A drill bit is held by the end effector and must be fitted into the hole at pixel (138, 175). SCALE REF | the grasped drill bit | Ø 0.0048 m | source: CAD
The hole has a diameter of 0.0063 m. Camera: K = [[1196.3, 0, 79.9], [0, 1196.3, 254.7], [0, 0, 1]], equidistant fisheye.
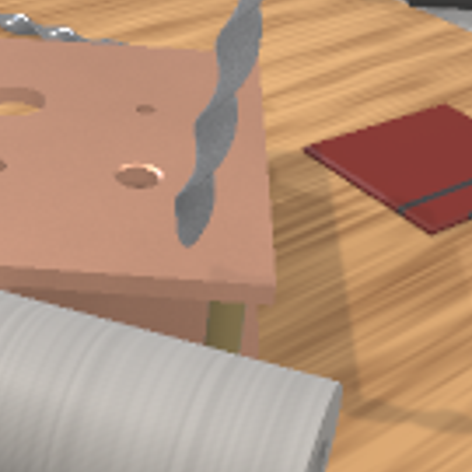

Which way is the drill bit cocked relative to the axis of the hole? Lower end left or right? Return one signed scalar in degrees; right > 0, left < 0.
-8
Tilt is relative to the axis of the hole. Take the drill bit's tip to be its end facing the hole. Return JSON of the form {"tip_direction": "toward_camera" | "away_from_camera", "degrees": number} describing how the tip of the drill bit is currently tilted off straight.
{"tip_direction": "away_from_camera", "degrees": 12}
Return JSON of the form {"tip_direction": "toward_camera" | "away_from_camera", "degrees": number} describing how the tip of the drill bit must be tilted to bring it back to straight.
{"tip_direction": "toward_camera", "degrees": 12}
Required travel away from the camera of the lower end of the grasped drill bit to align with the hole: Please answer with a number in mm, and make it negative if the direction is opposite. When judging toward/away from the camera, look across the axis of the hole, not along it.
25
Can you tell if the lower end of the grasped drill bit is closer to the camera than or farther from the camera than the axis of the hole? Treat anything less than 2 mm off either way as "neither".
closer
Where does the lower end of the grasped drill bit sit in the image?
(185, 233)
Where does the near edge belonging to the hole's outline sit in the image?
(137, 186)
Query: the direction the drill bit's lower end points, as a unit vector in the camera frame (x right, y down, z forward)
[-0.14, 0.69, 0.71]
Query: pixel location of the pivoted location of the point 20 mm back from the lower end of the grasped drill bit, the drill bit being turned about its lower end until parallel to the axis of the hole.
(197, 87)
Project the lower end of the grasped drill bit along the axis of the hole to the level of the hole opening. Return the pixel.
(182, 275)
